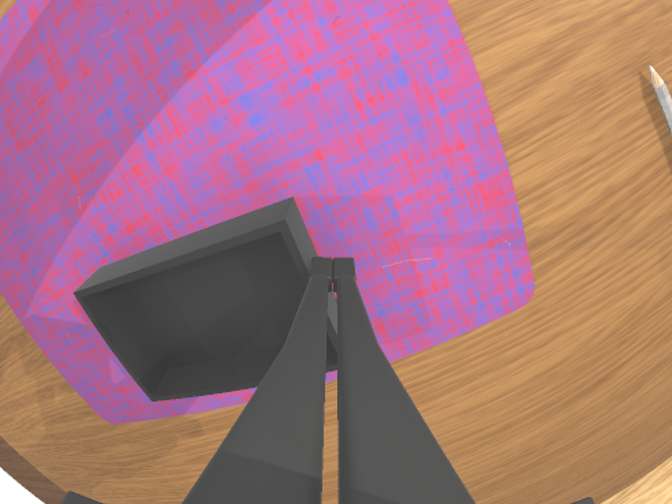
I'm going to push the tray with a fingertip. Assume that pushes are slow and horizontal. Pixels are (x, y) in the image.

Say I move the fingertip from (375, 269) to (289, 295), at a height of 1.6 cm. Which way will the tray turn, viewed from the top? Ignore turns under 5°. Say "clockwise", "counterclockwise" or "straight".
straight
